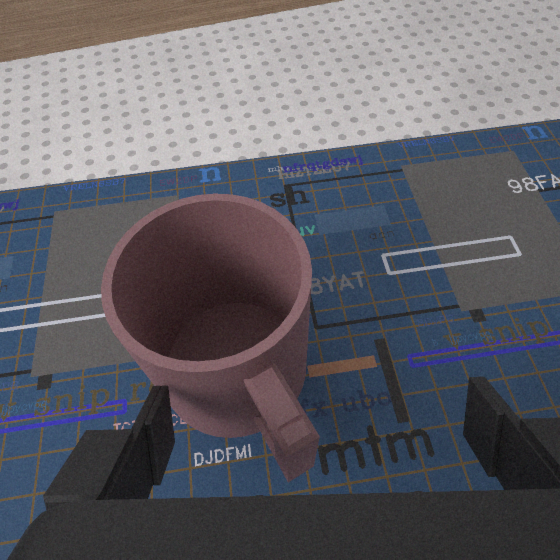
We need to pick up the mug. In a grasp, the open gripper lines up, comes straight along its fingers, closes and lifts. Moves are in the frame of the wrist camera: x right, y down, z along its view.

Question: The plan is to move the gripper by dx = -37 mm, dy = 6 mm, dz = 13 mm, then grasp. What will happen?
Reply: It's held firmly, and lifts cleanly.
